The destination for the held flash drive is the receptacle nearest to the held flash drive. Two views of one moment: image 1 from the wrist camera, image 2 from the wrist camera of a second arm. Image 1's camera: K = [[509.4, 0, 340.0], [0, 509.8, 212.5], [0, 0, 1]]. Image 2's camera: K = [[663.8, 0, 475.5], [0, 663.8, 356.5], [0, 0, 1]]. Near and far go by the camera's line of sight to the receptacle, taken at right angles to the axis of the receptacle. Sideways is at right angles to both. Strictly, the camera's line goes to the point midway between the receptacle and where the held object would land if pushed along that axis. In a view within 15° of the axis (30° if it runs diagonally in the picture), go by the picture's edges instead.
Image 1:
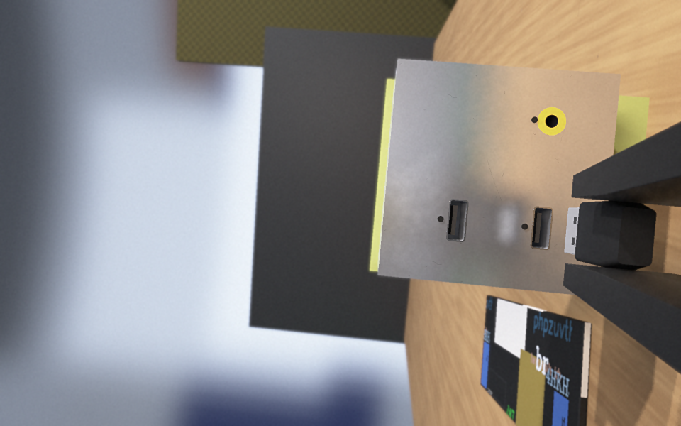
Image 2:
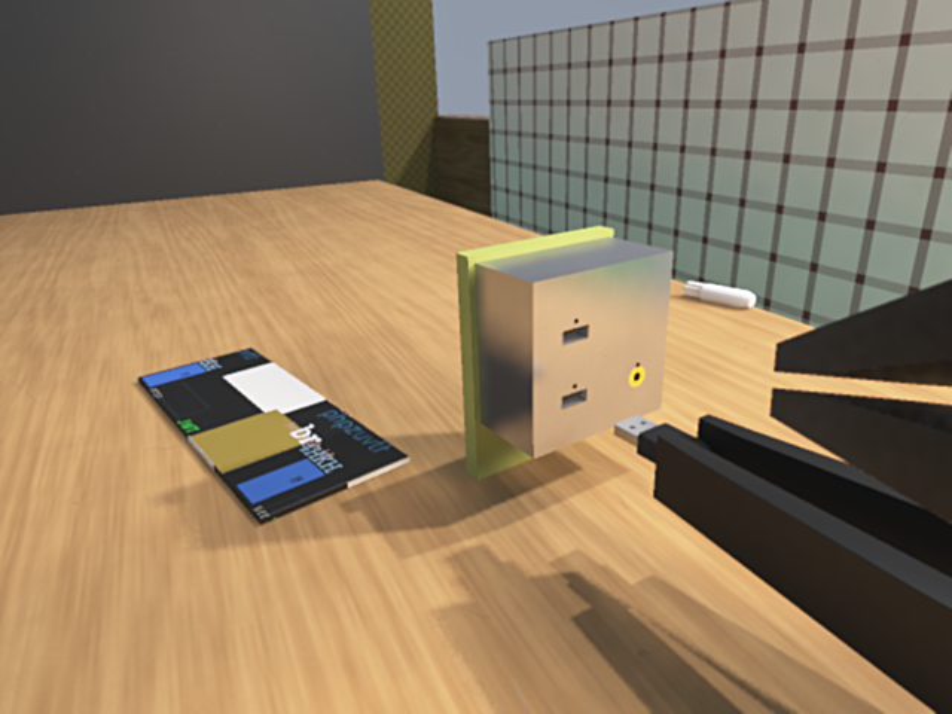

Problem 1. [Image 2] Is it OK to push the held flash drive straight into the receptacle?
Yes. It's lined up and straight, so guide it straight in.

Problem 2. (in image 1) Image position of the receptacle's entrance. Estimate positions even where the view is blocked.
[541, 228]

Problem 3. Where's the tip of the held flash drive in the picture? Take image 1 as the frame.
[574, 230]

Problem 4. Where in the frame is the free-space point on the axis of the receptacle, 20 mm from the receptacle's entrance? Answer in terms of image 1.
[564, 230]

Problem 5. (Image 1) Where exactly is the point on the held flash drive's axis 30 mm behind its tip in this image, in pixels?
[631, 236]

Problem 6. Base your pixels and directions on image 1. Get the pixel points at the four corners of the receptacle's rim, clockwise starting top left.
[535, 207], [552, 208], [548, 248], [531, 247]

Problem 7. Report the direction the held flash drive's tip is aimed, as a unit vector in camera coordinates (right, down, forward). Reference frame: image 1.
[0.07, 0.00, 1.00]

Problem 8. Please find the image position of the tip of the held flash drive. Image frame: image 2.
[625, 424]

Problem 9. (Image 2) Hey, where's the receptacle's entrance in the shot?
[574, 398]

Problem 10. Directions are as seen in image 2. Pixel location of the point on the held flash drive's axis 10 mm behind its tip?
[646, 435]

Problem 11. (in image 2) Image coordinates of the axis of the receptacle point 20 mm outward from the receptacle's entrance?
[610, 417]

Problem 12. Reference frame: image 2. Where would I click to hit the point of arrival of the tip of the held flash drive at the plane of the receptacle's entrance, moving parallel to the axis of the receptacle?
[574, 398]

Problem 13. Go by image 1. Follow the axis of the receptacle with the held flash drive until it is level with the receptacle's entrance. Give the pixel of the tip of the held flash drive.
[540, 227]
